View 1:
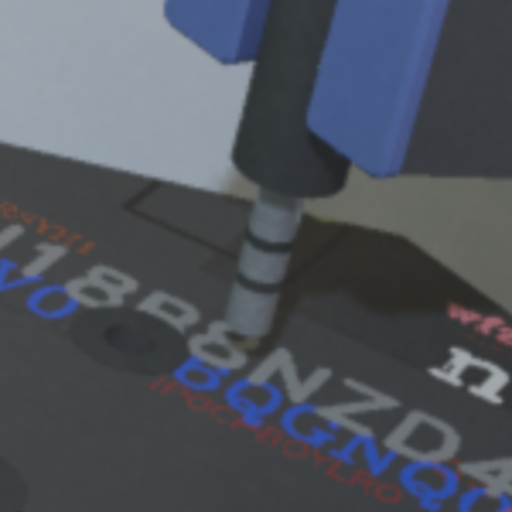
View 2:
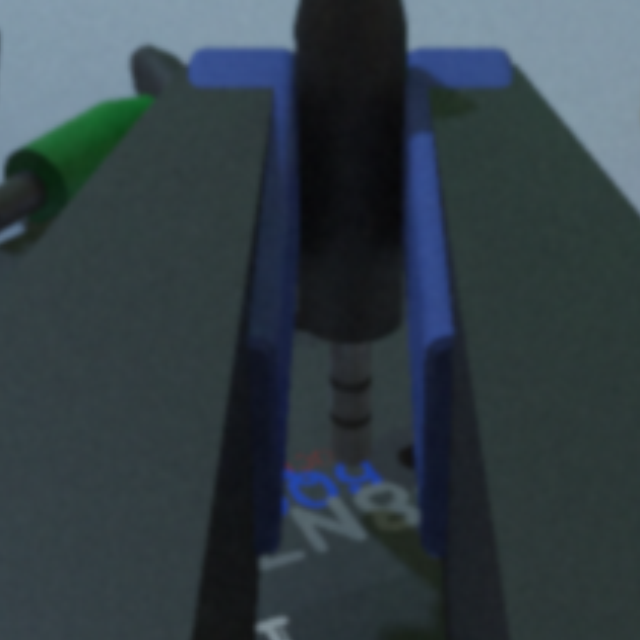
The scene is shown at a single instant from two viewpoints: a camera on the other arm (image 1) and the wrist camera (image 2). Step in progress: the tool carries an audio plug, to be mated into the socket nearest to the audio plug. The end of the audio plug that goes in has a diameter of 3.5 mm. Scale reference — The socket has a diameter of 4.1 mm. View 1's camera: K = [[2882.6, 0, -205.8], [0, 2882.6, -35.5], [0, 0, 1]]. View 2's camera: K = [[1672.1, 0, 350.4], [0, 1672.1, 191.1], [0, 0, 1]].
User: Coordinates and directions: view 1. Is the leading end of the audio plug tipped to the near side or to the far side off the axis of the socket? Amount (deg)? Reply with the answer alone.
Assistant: 0.0°
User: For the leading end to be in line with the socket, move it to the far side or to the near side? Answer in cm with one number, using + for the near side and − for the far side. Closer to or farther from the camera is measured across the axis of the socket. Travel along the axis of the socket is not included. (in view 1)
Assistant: 0.0
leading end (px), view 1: (245, 328)
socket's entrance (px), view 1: (130, 339)
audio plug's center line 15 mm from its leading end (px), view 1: (291, 156)
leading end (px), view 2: (350, 458)
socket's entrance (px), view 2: (419, 457)
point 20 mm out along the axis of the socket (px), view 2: (424, 259)
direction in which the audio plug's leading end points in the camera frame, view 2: [0.00, 0.89, 0.45]
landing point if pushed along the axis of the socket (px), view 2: (350, 494)
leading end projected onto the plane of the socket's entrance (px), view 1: (234, 371)
